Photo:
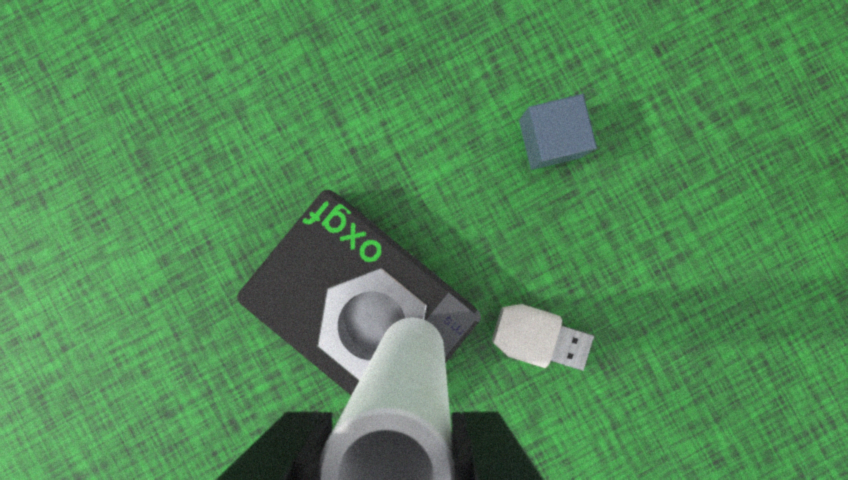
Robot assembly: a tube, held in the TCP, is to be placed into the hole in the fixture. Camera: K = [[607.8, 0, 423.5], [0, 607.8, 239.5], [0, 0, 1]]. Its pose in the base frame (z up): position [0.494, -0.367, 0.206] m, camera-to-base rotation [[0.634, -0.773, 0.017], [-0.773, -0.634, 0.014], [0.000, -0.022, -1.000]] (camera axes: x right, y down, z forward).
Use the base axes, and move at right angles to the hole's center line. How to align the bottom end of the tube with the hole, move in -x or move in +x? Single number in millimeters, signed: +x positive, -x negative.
-2.7
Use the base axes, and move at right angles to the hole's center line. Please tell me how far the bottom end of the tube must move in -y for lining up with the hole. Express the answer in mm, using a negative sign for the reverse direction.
-13.8
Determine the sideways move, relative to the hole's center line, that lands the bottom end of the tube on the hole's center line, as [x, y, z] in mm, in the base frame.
[-2.7, 13.8, 0.0]
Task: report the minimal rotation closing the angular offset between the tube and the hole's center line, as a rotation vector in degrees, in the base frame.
[0, 2, 0]
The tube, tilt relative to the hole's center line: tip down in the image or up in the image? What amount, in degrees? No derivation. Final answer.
1.1° up
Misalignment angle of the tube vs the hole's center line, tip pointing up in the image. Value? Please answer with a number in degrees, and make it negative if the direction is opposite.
1.1
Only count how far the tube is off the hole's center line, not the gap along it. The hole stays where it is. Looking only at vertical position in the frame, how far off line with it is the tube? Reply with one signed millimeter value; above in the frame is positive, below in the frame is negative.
-6.6 mm
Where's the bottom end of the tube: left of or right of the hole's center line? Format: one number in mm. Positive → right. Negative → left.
12.4
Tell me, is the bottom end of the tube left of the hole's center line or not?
No
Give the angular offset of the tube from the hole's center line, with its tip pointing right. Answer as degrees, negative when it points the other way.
1.0
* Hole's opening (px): [371, 325]
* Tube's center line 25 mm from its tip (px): [408, 366]
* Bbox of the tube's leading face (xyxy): [381, 317, 443, 380]
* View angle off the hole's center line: 8.3°
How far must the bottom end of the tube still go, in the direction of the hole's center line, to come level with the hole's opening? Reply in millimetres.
Unclear when looking along the axis: roughly 0 to 14 mm. A look from the side would help.
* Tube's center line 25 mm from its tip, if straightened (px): [410, 364]
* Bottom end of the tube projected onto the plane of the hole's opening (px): [412, 347]
